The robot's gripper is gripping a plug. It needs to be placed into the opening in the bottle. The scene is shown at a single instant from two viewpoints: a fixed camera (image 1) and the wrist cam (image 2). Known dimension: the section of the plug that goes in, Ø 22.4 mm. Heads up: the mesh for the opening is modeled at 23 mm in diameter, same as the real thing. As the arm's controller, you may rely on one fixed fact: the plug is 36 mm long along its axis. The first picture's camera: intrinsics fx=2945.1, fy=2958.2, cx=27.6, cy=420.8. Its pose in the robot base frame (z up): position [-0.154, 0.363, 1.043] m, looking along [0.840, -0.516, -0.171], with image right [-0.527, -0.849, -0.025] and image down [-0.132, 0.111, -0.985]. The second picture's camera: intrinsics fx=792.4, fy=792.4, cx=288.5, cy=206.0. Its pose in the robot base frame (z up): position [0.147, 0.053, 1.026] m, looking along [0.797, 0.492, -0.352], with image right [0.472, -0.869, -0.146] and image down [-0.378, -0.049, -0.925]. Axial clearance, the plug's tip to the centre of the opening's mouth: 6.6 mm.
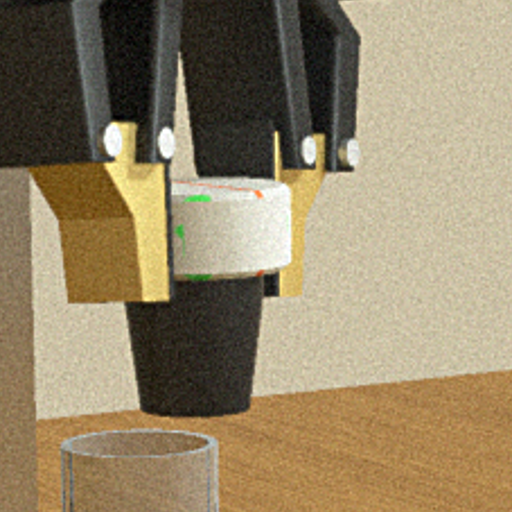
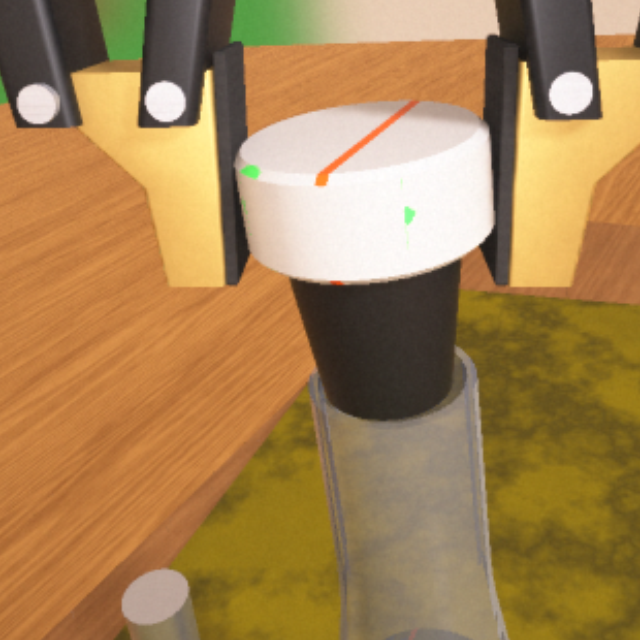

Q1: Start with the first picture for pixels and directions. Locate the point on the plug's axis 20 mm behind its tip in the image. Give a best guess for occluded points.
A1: (193,285)
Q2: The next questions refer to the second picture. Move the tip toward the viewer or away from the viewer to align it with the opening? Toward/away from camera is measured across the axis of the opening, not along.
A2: Away
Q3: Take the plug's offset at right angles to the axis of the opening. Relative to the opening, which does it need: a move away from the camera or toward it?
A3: away
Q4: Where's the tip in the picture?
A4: (387,380)
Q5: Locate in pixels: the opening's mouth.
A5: (391,376)
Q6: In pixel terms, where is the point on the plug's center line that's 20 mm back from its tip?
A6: (372,250)
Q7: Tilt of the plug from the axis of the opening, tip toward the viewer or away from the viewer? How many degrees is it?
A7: 0.0°
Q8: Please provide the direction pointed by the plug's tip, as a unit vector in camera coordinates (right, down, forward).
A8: [0.15, 0.92, 0.35]
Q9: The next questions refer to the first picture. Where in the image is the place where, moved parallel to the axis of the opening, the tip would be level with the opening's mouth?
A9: (195,449)
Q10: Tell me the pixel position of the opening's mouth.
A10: (138,443)
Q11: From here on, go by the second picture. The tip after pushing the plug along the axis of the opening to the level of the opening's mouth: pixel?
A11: (392,420)
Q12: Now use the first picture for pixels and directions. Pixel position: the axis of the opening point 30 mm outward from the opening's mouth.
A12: (135,260)
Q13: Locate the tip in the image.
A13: (195,408)
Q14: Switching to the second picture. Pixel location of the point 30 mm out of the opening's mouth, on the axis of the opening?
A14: (369,195)
